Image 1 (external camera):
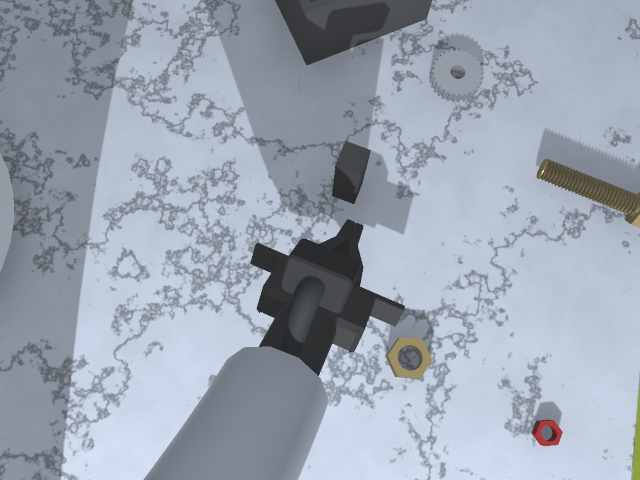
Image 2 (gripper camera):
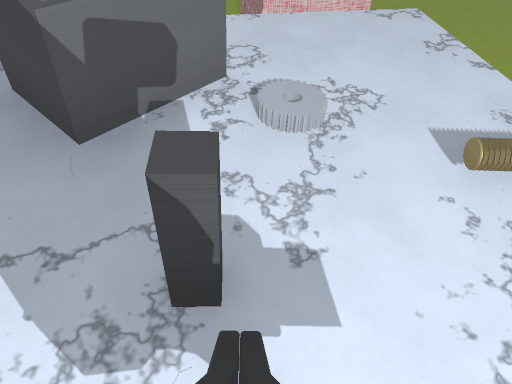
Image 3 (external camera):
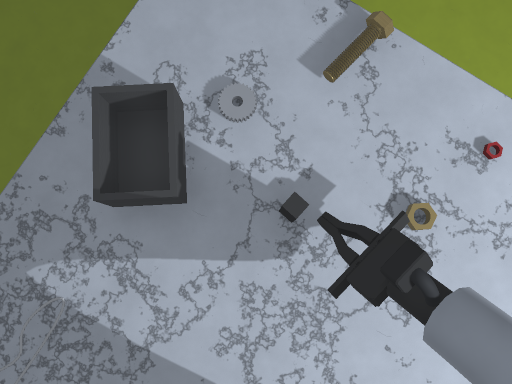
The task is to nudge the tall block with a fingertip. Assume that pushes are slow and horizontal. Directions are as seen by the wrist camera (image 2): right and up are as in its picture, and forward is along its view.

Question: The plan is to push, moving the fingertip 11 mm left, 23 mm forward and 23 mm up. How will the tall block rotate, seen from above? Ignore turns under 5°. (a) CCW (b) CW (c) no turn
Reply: a
